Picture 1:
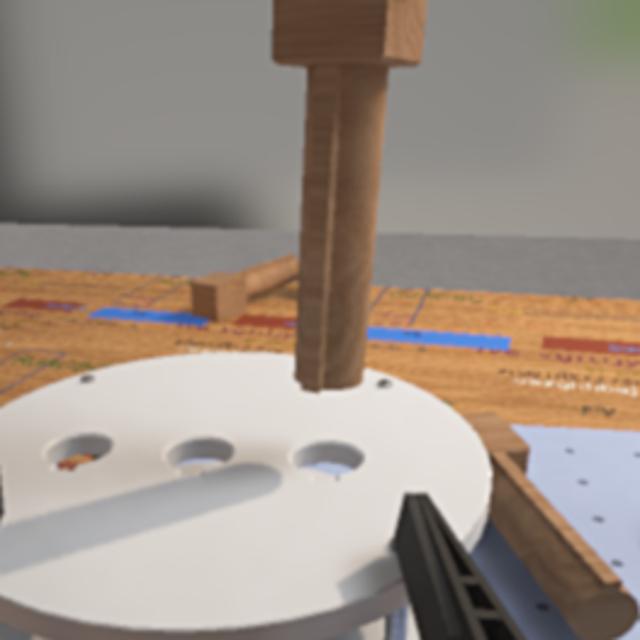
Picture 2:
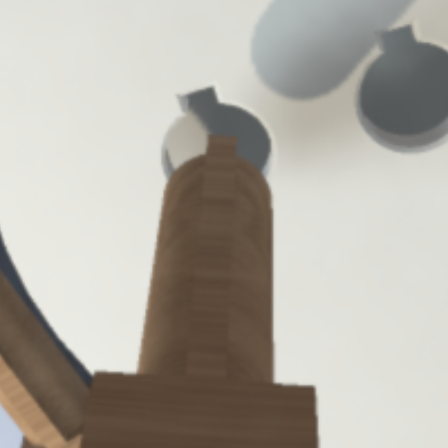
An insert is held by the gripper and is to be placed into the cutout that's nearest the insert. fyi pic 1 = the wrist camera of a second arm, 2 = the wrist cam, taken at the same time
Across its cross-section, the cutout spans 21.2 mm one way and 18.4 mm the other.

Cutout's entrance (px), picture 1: (326, 456)
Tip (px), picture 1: (328, 378)
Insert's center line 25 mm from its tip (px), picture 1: (334, 279)
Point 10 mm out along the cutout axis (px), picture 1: (326, 422)
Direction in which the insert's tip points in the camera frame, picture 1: [0.00, 0.93, 0.37]
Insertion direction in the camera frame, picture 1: [0.05, 0.92, 0.40]
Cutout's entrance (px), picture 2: (219, 156)
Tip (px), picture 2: (217, 203)
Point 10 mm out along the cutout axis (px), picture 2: (219, 177)
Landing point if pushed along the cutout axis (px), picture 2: (217, 155)
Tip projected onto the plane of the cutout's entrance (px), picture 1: (327, 457)
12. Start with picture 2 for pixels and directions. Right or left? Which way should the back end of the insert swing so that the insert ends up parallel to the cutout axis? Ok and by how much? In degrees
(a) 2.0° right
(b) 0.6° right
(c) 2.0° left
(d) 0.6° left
a
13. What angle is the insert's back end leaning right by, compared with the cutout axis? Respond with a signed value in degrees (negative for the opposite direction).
-2.0
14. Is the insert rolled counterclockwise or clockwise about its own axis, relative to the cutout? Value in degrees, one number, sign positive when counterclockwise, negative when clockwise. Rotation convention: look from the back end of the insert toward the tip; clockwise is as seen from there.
-21.5
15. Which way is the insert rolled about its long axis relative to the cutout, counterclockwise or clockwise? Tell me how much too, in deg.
21.5° clockwise
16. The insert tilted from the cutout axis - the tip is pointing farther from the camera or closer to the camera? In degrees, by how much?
3.0° closer
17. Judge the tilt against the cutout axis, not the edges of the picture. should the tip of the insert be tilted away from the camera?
yes
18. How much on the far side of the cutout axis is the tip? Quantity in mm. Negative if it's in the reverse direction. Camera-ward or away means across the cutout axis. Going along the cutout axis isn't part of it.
0
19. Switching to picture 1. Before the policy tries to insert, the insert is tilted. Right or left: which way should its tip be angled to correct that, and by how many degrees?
Right, 2.8 degrees
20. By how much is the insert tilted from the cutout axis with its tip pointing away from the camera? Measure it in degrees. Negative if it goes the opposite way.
-2.2
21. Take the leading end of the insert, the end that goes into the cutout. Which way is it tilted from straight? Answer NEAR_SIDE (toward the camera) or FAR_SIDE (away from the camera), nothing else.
NEAR_SIDE
